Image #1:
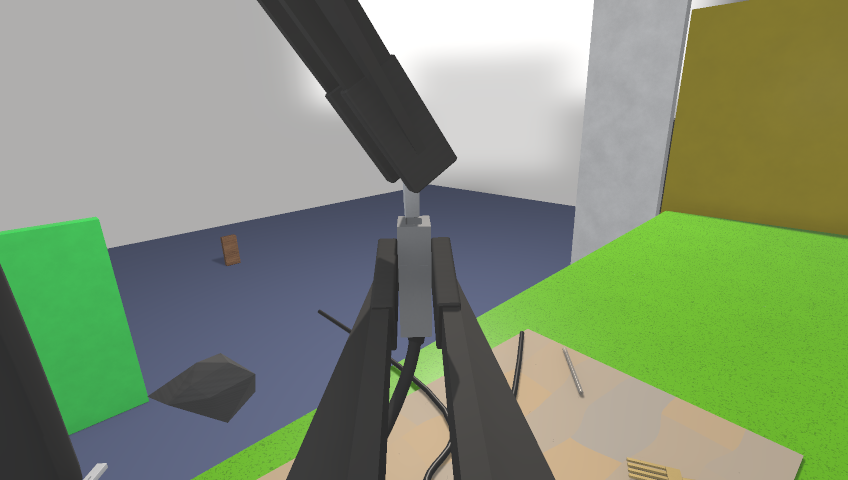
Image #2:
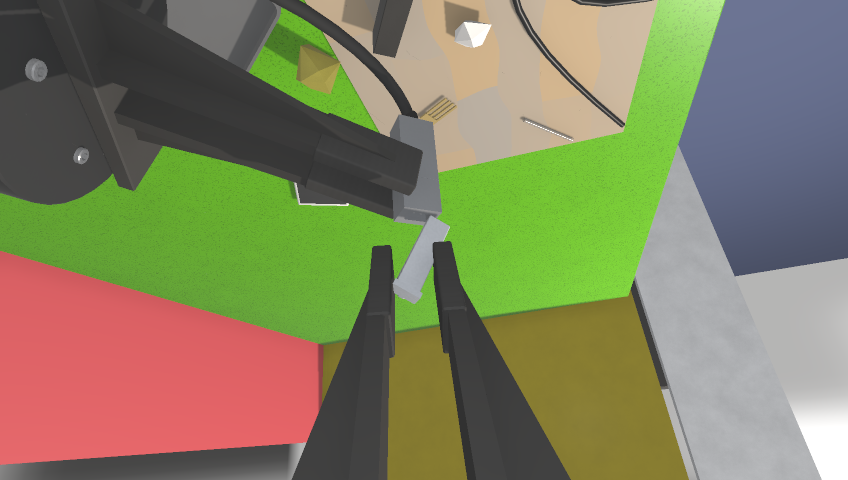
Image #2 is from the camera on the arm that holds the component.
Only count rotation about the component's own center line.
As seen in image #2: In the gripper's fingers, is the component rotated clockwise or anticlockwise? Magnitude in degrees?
22° clockwise
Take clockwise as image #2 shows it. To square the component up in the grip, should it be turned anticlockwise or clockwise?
anticlockwise
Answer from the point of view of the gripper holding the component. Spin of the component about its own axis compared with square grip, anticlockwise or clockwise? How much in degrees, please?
22° clockwise
